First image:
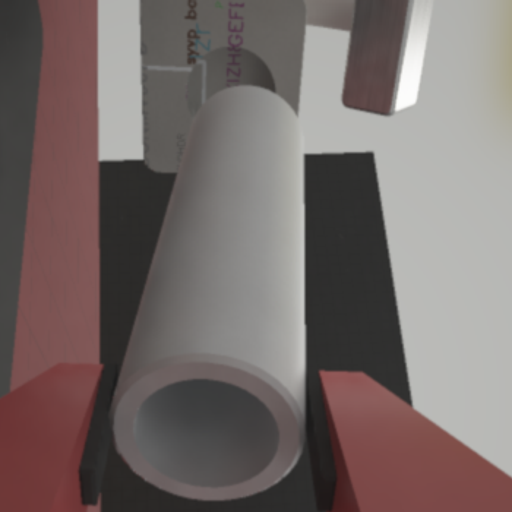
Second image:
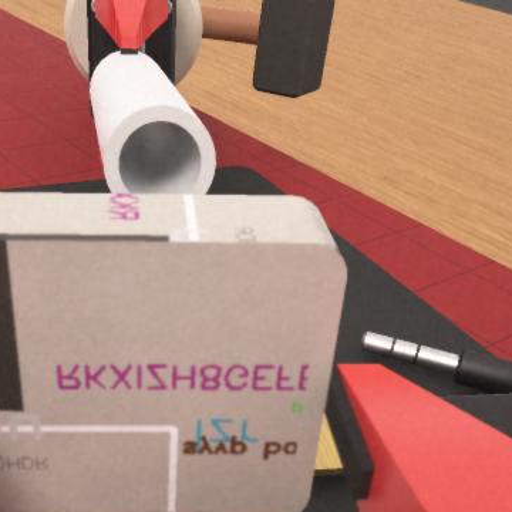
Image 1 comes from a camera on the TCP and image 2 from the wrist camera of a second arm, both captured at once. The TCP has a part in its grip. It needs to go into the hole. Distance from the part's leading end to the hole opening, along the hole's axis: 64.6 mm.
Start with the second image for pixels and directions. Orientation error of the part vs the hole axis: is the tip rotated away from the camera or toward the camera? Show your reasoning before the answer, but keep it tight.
Tip at (160, 164)
50 mm back along its center line: (139, 117)
If it were straight, that would be at (156, 104)
The difference has a component of 12.6 px away from the camera
At about 3.8 px/mm, that's 12.6 / 3.8 = 3.3 mm
Its tail end leans asin(3.3 / 50) = 4° that way, so its tip points toward the camera
Answer: Toward

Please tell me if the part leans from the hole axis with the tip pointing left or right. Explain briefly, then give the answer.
Tip at (160, 164)
50 mm back along its center line: (139, 117)
If it were straight, that would be at (156, 104)
The difference has a component of 17.3 px left
At about 3.69 px/mm, that's 17.3 / 3.69 = 4.7 mm
Its tail end leans asin(4.7 / 50) = 5° that way, so its tip points right
Answer: Right

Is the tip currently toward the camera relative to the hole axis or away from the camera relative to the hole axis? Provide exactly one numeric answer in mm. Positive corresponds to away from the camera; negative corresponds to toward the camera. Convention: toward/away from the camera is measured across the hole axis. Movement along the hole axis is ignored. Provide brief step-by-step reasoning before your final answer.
The second image: tip at (160, 164), hole at (130, 321)
The first image: tip at (246, 144), hole at (230, 94)
Let g be the gap along the axis, d the offset away from the second image's camera, and s the offset to the right in the second image
s ≈ 5.7 mm
In the second image it looks 34.2 mm out along the axis: 0.49 g - 0.87 d + 0.04 s = 34.2
In the first image it looks 3.1 mm across the axis (right is positive): -1.0 d + 0.07 s = 3.1
Solving: g = 64.5 mm, d = -2.7 mm
Answer: -2.7

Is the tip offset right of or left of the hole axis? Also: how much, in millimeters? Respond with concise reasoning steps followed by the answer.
Tip at (160, 164), hole at (130, 321)
Gap along the axis ≈ 64.6 mm
Pushed straight in, it lands at (168, 305)
Its miss has a component of 38.2 px right
Scale that way ≈ 6.76 px/mm
Offset = 38.2 / 6.76 = 5.7 mm
Answer: 5.7 mm right
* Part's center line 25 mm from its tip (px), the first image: (239, 195)
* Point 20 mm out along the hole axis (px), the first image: (231, 113)
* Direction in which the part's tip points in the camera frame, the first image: [0.06, -0.64, 0.77]
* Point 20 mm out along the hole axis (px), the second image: (131, 264)
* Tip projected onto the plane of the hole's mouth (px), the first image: (241, 74)

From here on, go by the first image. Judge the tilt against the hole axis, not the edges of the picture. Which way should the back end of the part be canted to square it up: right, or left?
It should be canted right.

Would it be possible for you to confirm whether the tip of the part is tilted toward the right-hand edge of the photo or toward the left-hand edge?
It is tilted toward the right-hand edge.

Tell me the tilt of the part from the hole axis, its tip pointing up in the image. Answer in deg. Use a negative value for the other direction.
+5

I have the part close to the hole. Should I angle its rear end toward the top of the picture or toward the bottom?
Top
